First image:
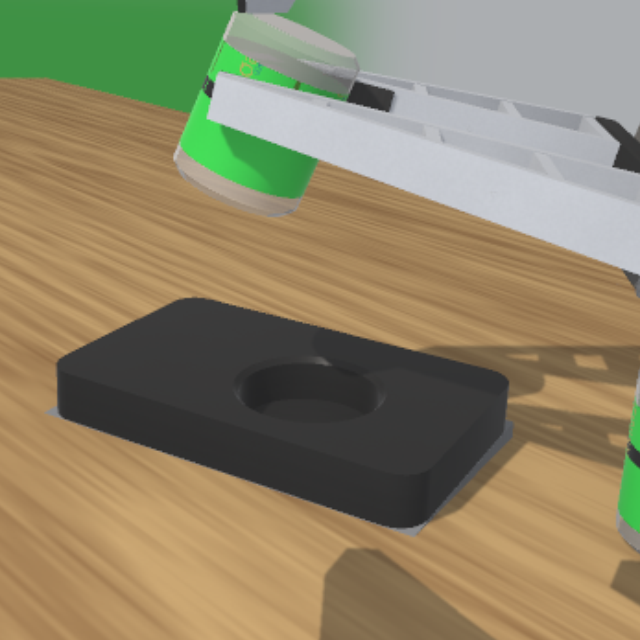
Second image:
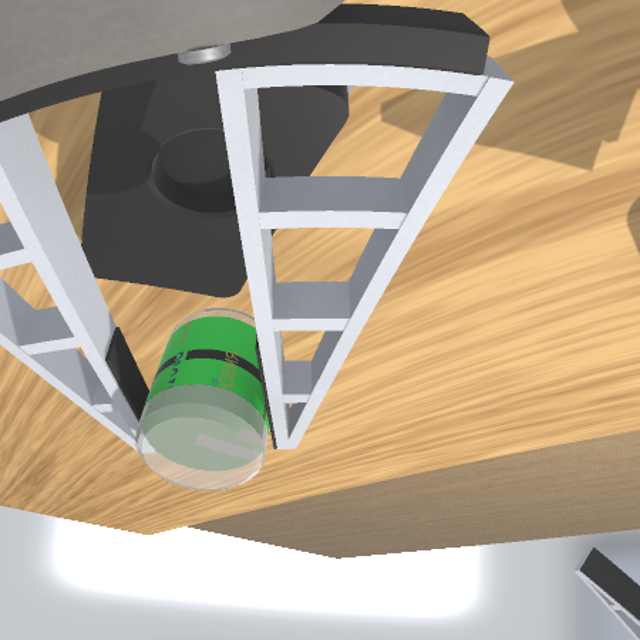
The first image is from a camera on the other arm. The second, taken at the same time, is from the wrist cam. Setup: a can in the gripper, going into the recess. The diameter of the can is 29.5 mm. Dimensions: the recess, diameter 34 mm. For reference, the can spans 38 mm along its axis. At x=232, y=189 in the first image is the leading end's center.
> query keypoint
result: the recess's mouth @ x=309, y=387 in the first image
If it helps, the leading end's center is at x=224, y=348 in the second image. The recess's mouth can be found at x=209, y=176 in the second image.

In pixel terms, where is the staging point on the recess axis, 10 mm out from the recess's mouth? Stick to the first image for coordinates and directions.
x=311, y=348
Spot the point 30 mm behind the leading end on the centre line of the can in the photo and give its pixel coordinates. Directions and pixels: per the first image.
x=286, y=65
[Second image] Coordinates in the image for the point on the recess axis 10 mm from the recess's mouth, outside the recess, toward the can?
x=205, y=199
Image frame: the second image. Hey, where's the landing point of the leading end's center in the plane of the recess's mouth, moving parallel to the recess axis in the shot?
x=238, y=218
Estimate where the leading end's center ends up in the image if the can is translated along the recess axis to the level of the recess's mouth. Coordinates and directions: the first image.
x=227, y=392
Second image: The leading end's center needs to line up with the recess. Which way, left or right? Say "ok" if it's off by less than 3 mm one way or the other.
left
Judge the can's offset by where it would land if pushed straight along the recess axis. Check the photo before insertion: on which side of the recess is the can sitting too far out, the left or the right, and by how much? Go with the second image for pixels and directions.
The right, 11 mm
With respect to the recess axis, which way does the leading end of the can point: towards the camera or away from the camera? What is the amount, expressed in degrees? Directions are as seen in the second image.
away, 20 degrees
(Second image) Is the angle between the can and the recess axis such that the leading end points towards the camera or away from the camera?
away
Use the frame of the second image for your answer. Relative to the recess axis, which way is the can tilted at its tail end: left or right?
left
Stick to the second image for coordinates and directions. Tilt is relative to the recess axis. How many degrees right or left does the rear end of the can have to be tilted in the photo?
7° right.
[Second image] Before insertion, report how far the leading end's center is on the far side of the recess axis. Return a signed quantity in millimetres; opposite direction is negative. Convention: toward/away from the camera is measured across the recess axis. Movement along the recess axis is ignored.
17
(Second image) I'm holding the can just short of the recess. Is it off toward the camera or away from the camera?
It's off away from the camera.
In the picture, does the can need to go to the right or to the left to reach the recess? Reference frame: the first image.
It needs to go to the right.
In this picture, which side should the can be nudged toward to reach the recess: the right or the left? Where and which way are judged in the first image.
It should be nudged toward the right.
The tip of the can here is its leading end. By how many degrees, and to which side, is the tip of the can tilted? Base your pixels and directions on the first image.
21° to the left
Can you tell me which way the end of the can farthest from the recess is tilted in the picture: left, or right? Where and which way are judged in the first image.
Right
